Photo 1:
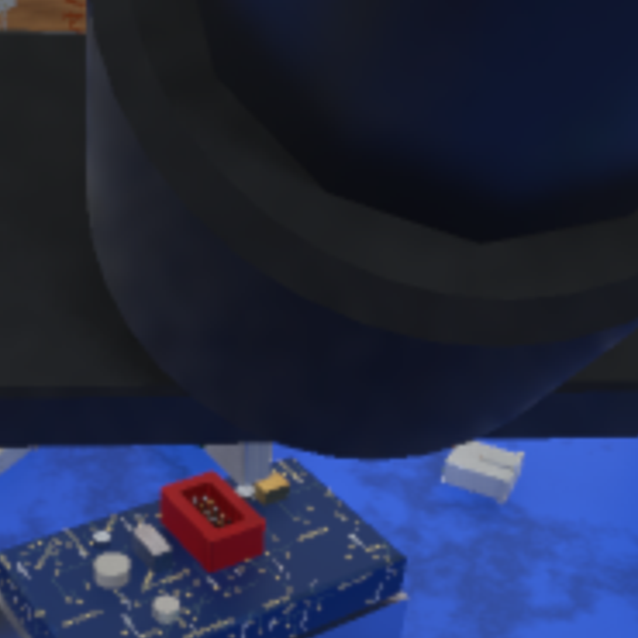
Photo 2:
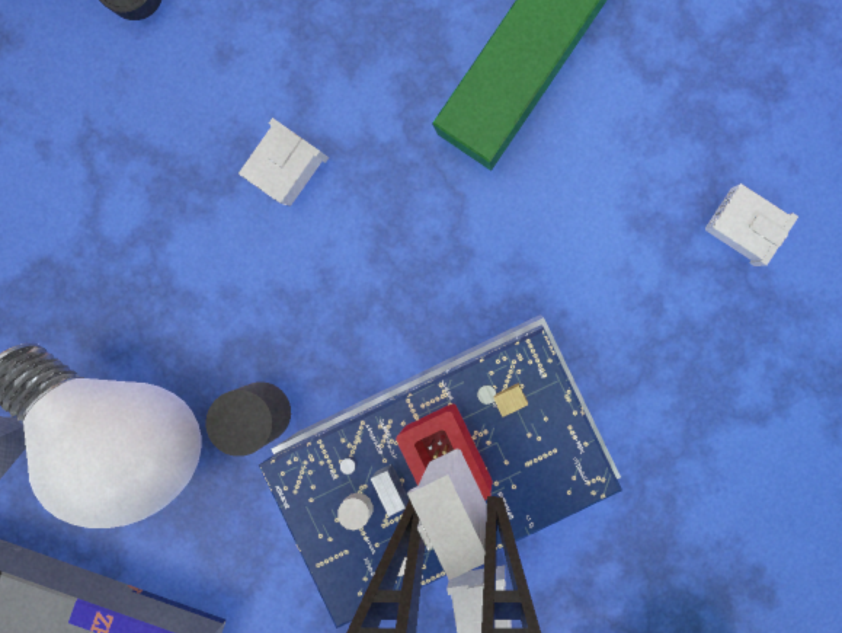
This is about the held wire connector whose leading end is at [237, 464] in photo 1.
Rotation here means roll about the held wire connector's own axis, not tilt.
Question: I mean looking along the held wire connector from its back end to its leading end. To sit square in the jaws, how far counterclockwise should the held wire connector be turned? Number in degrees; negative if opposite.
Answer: -26
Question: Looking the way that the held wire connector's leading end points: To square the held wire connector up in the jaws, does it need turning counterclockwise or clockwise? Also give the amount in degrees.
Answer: 26° clockwise
